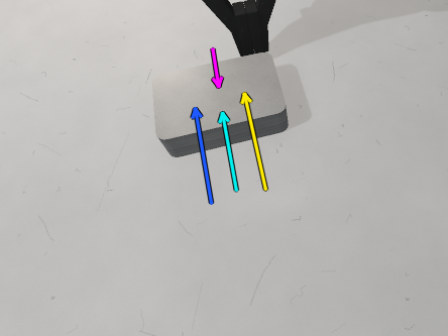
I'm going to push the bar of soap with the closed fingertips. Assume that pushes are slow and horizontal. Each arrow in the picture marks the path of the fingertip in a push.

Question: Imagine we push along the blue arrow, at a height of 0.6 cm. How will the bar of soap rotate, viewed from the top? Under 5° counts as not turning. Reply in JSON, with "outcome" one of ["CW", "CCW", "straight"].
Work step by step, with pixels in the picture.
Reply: The push goes from (211, 202) to (195, 108).
In the picture, it goes mostly up.
The center of mass is at (221, 103). Projected to the push's height, it's at (223, 107).
The push's line passes left of the center of mass.
Pushing up, left of the center of mass, turns it clockwise.
Answer: {"outcome": "CW"}
